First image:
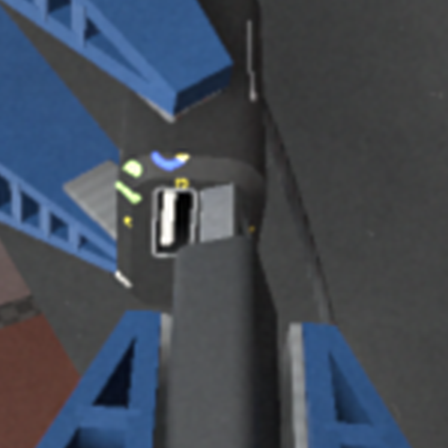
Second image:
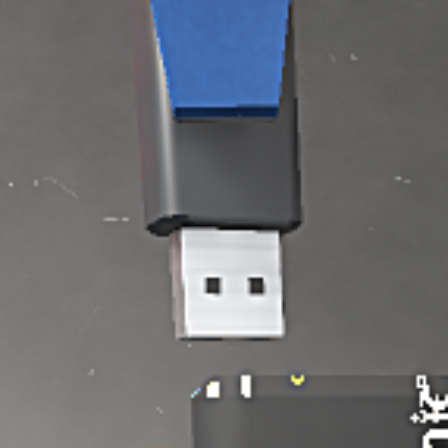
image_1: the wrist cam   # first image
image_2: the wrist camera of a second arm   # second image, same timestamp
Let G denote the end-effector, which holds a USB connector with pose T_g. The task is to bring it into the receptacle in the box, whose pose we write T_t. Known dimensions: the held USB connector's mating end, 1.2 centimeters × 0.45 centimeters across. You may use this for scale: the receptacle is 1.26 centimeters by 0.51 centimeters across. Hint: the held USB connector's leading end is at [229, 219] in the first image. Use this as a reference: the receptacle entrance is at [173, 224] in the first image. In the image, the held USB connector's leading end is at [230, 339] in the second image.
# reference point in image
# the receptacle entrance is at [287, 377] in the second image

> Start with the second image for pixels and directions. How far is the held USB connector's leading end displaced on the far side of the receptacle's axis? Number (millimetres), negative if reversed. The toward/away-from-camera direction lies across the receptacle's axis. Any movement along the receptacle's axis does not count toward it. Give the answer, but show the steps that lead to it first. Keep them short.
The second image: tip at [230, 339], receptacle at [287, 377]
The first image: tip at [229, 219], receptacle at [173, 224]
Let g be the gap along the axis, d the offset away from the second image's camera, and s the offset to the right in the second image
s ≈ -6.4 mm
In the second image it looks 4.3 mm out along the axis: 1.0 g - 0.04 d = 4.3
In the first image it looks 7.4 mm across the axis (right is positive): 1.0 d - 0.07 s = 7.4
Solving: g = 4.6 mm, d = 7.0 mm
Answer: 7.0
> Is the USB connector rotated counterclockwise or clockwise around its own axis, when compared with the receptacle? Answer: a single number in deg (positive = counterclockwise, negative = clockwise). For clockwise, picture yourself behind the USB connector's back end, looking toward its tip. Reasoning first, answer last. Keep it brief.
Across its tip, its midline runs from [181, 340] to [277, 339]
Matched to the receptacle, that would run from [178, 341] to [281, 337]
So it's rolled about 20° counterclockwise
Answer: 20
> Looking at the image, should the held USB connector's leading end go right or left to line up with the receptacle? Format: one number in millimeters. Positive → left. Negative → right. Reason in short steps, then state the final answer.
Tip at [230, 339], receptacle at [287, 377]
Gap along the axis ≈ 4.6 mm
Pushed straight in, it lands at [231, 380]
Its miss has a component of 56.0 px left
Scale that way ≈ 8.79 px/mm
Offset = 56.0 / 8.79 = 6.4 mm
Answer: -6.4
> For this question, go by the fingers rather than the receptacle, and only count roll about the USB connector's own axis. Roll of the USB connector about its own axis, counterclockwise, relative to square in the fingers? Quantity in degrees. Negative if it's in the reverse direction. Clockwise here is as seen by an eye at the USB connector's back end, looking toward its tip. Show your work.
Across its tip, its midline runs from [181, 340] to [277, 339]
Square in the fingers, that would run from [178, 341] to [281, 337]
So it's rolled about 20° counterclockwise
Answer: 20
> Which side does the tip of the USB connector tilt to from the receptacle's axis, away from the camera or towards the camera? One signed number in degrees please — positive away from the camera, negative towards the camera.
1
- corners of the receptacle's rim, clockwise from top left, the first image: [157, 189], [194, 191], [188, 256], [154, 253]
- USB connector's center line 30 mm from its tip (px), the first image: [227, 398]
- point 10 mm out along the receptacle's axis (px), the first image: [171, 276]
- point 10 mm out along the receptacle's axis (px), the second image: [286, 283]
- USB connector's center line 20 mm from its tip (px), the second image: [220, 156]
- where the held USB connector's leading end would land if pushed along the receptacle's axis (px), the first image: [229, 195]
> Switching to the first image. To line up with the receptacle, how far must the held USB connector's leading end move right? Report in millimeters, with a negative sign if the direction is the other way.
-7.6
